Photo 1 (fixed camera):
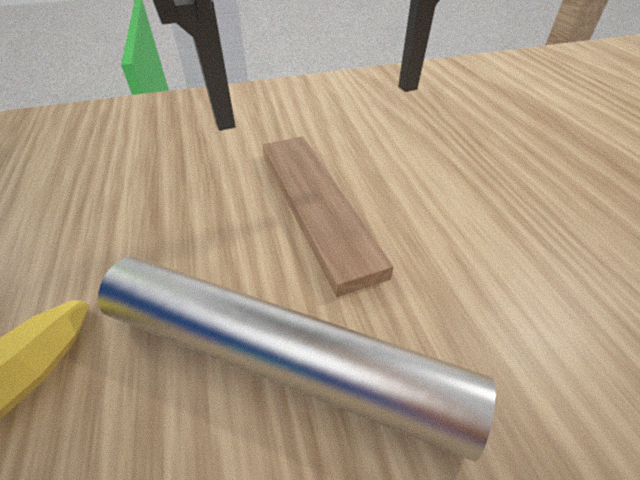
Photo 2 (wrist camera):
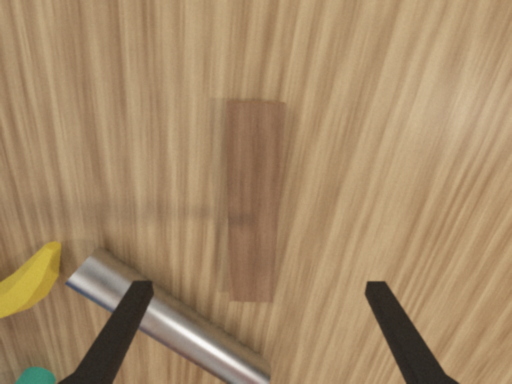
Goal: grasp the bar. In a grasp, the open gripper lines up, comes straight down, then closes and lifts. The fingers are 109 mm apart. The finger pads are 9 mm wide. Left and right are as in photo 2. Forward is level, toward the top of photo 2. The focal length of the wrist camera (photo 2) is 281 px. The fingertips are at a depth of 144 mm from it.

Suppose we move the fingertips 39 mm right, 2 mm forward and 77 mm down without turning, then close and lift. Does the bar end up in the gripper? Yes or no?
No

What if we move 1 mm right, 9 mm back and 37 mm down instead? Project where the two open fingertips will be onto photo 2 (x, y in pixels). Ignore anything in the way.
(175, 257) and (344, 258)

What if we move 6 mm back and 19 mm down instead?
(165, 272) and (352, 273)

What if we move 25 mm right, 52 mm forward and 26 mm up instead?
(176, 227) and (485, 227)

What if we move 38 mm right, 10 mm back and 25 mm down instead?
(231, 271) and (411, 271)
